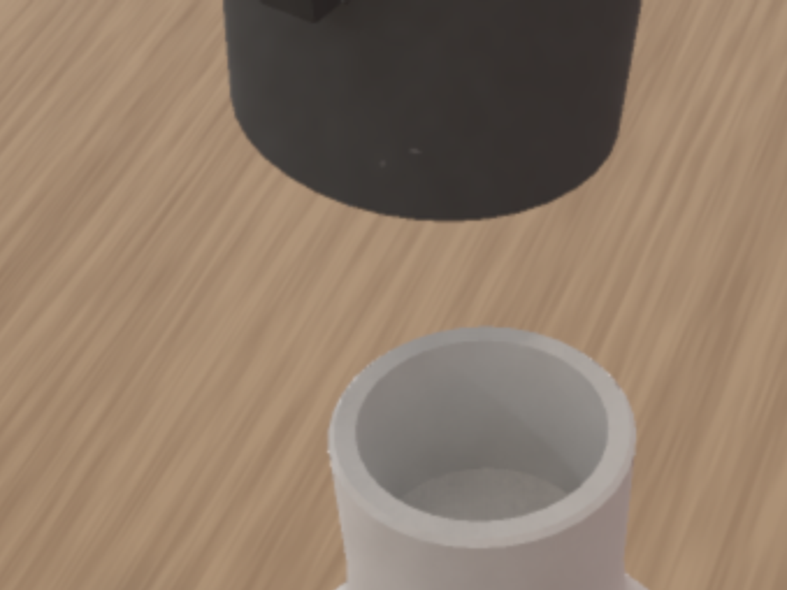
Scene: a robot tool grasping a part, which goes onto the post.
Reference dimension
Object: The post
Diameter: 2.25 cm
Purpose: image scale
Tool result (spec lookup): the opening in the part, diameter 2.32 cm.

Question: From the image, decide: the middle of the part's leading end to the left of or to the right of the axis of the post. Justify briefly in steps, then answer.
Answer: Leading end at (427, 101), post at (481, 426)
Gap along the axis ≈ 14.1 mm
Pushed straight on, it lands at (437, 276)
Its miss has a component of 37.1 px to the left
Scale that way ≈ 13.17 px/mm
Offset = 37.1 / 13.17 = 2.8 mm
So: left
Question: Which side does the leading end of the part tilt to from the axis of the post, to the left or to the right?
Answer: left
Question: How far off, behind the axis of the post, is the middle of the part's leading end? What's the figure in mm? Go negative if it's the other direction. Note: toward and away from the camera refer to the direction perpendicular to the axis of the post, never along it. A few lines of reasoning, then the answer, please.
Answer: Leading end at (427, 101), post at (481, 426)
Gap along the axis ≈ 14.1 mm
Pushed straight on, it lands at (437, 276)
Its miss has a component of 151.3 px away from the viewer
Scale that way ≈ 9.01 px/mm
Offset = 151.3 / 9.01 = 16.8 mm
So: 16.8
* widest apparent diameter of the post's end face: 295 px
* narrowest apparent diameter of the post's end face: 210 px
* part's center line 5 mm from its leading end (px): (431, 26)
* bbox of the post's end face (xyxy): [334, 327, 629, 537]
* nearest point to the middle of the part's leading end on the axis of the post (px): (476, 255)
